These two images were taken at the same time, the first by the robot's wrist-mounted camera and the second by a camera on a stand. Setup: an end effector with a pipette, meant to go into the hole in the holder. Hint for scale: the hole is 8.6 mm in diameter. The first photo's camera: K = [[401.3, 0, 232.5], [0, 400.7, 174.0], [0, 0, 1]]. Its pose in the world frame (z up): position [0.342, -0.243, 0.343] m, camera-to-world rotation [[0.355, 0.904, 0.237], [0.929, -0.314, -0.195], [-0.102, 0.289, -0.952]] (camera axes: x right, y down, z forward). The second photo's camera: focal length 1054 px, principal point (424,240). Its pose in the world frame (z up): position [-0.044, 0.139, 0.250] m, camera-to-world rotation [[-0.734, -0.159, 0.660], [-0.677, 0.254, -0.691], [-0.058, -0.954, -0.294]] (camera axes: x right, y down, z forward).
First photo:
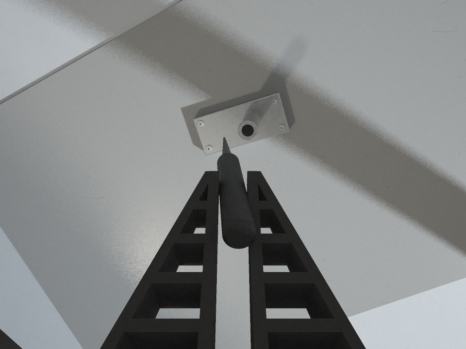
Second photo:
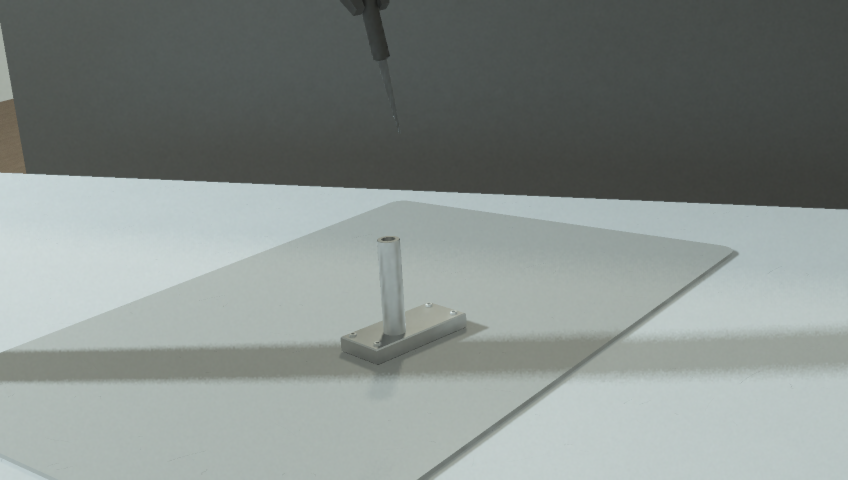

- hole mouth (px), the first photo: (247,130)
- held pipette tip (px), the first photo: (224,137)
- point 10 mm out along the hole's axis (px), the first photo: (246,133)
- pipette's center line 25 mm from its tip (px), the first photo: (226,151)
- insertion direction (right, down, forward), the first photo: [0.10, -0.29, 0.95]
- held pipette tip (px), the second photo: (399,133)
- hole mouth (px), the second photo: (388,239)
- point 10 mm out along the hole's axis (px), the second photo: (387,222)
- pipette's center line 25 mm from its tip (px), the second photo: (389,90)
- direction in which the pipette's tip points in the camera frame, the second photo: [0.22, 0.92, 0.31]
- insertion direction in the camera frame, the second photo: [0.06, 0.95, 0.29]
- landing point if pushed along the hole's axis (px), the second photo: (406,239)
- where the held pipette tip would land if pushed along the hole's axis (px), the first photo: (235,119)
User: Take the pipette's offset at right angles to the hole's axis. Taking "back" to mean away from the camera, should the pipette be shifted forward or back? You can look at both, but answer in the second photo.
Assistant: back
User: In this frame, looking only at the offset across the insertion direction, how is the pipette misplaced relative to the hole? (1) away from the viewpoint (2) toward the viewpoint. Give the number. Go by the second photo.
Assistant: 2
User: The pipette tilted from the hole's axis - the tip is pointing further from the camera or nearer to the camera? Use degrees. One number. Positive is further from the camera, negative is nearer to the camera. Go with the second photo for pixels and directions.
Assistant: 1.1
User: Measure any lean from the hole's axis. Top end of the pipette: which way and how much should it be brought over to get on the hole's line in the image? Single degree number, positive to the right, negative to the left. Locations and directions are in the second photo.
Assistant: 9.7°
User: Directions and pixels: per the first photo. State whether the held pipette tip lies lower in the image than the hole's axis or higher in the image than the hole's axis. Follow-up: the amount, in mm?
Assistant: 7.7 mm higher
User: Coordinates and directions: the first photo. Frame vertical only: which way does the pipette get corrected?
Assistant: Toward the bottom
